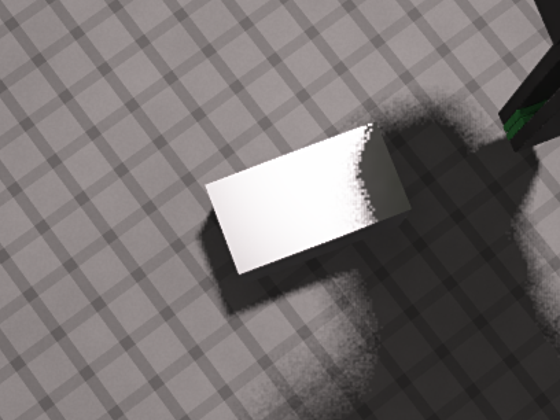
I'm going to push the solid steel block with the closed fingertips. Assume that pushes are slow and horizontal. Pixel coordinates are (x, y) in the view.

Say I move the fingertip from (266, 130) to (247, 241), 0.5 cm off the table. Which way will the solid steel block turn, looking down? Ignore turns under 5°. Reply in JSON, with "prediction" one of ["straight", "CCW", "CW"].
{"prediction": "CCW"}
